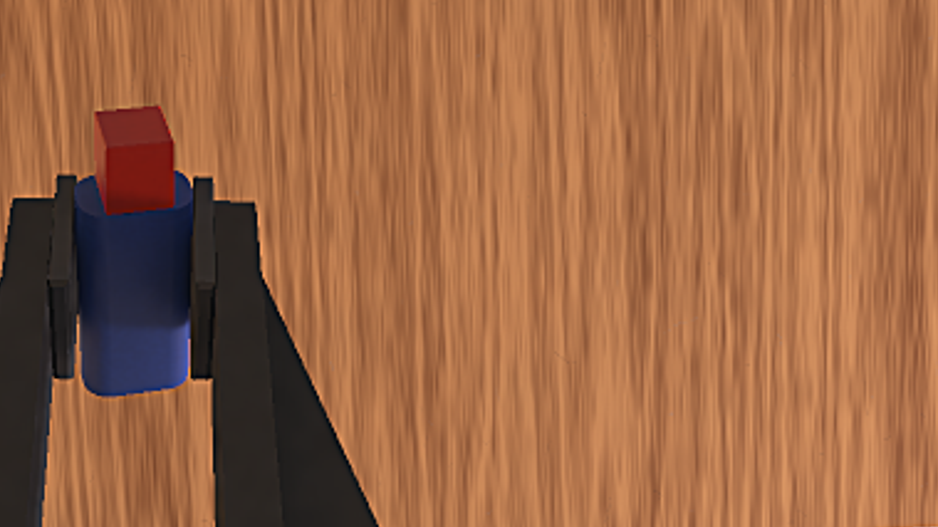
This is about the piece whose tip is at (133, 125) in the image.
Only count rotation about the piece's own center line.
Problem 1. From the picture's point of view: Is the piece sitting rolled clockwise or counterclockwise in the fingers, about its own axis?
Counterclockwise
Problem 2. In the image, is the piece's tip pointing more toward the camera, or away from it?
Toward
